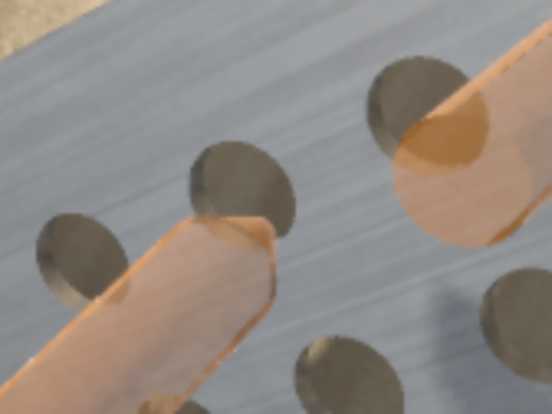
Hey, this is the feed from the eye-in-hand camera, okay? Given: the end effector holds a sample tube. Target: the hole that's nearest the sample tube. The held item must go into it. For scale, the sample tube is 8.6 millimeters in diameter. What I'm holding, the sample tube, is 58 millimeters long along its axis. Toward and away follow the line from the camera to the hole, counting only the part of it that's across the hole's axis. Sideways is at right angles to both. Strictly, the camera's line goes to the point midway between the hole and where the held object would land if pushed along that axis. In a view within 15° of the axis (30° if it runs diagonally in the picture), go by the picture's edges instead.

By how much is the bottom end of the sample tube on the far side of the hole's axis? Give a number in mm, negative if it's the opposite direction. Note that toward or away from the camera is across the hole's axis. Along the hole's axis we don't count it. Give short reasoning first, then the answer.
Tip at (259, 230), hole at (426, 117)
Gap along the axis ≈ 20.3 mm
Pushed straight in, it lands at (381, 136)
Its miss has a component of 46.4 px further from the camera
Scale that way ≈ 11.38 px/mm
Offset = 46.4 / 11.38 = 4.1 mm
=> 4.1

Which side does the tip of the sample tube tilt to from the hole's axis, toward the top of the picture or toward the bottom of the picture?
up

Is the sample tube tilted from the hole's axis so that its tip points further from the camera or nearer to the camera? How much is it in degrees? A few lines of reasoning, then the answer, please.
Tip at (259, 230)
20 mm back along its center line: (142, 348)
If it were straight, that would be at (115, 342)
The difference has a component of 15.6 px nearer to the camera
At about 11.74 px/mm, that's 15.6 / 11.74 = 1.3 mm
Its tail end leans asin(1.3 / 20) = 4° that way, so its tip points further from the camera
=> further, 4°

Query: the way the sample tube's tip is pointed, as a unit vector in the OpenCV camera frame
[0.57, -0.37, 0.74]

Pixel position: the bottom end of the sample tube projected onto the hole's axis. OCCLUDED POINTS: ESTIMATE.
(305, 211)
